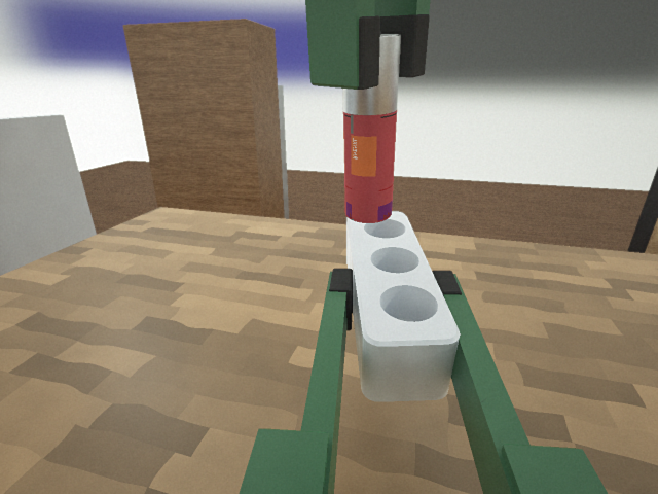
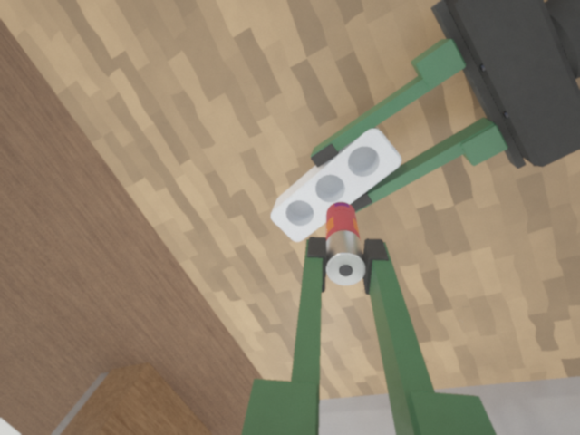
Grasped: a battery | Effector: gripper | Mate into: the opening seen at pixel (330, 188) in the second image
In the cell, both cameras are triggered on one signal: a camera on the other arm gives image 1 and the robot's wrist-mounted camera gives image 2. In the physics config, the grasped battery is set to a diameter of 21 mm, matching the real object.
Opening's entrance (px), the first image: [394, 259]
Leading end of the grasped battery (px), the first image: [368, 213]
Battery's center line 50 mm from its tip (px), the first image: [370, 95]
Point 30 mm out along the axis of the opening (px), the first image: [399, 202]
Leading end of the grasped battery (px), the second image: [340, 214]
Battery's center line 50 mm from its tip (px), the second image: [343, 250]
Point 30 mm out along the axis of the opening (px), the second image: [329, 203]
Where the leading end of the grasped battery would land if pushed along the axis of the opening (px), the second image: [339, 201]
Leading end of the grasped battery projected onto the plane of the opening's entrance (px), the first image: [367, 258]
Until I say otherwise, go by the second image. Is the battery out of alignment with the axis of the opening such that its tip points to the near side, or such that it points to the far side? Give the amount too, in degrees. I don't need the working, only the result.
Near side, 0.2°
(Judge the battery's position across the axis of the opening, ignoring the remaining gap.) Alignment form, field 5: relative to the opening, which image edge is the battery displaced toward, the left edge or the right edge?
Right edge
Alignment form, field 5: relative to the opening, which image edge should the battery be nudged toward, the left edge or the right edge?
Left edge
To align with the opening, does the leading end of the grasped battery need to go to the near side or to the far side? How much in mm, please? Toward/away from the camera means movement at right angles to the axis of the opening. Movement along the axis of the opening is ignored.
Near side, 11 mm
